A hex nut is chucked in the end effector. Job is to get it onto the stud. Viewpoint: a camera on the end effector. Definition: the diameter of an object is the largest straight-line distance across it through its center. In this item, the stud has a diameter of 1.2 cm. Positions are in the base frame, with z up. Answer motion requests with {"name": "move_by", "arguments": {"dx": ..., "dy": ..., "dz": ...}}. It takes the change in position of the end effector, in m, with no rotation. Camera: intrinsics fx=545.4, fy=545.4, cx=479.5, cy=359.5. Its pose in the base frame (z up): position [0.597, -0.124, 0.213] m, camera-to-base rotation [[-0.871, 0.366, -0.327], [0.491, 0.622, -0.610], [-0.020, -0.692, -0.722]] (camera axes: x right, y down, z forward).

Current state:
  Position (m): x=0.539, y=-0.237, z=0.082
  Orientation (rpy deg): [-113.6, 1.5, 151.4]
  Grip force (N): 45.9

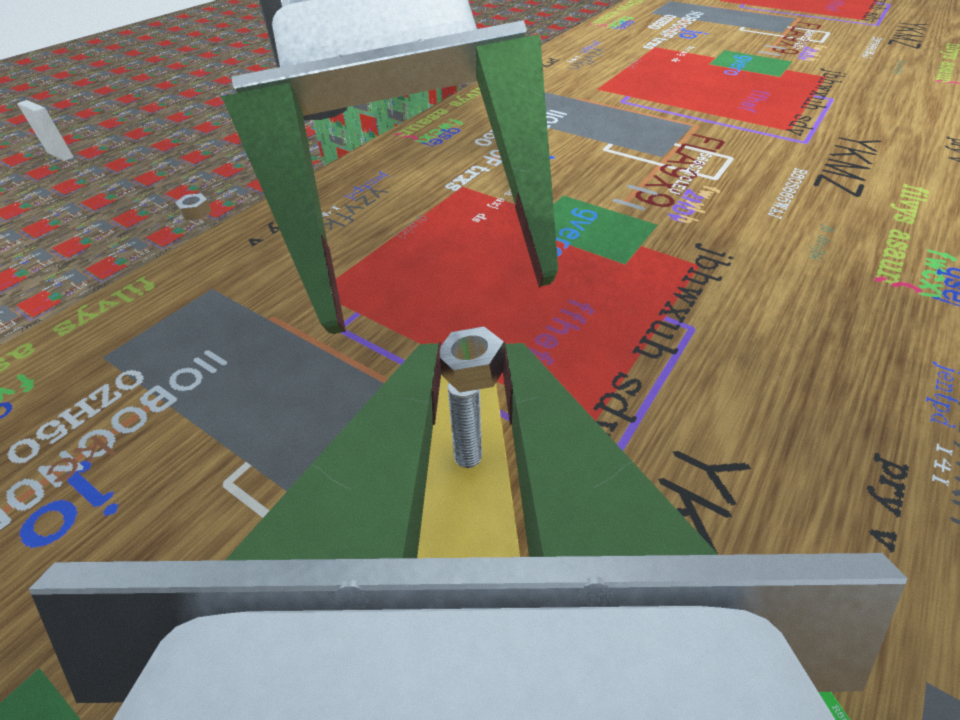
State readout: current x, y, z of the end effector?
x=0.539, y=-0.237, z=0.082
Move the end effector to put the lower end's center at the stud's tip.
{"name": "move_by", "arguments": {"dx": 0.000, "dy": -0.009, "dz": -0.015}}
